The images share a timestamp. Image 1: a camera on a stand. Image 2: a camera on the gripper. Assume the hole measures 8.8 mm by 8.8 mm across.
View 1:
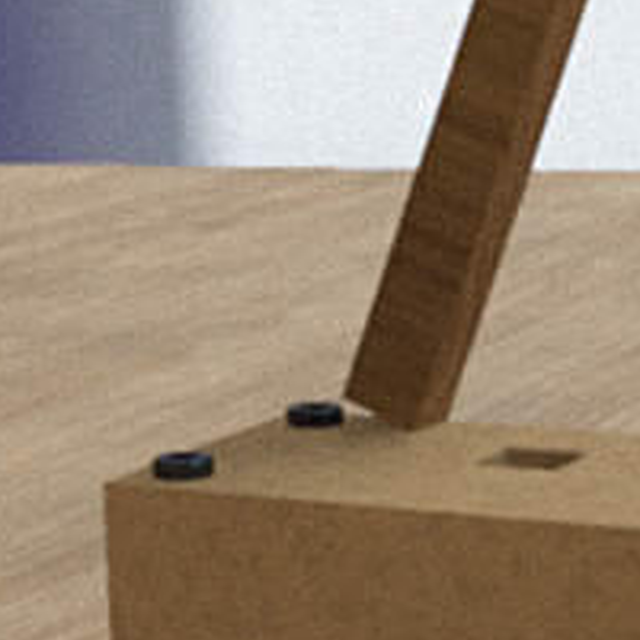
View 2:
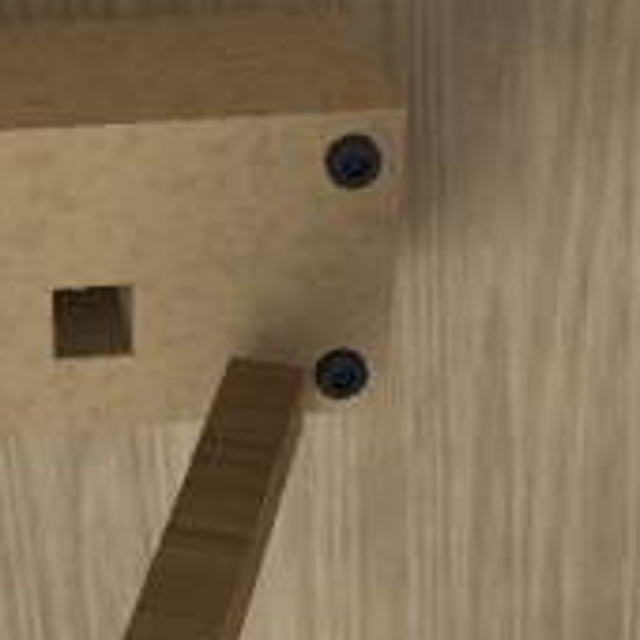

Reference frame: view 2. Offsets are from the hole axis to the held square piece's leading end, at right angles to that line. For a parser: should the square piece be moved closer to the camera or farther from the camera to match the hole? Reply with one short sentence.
It should be moved closer to the camera.
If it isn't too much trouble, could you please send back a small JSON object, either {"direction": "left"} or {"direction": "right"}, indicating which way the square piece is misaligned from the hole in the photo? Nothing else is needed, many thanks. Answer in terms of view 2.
{"direction": "right"}
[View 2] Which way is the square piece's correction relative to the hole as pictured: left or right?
Left
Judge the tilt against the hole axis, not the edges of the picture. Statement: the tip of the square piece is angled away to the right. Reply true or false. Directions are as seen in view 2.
true
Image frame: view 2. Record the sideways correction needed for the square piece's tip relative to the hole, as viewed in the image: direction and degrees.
Left, 21°
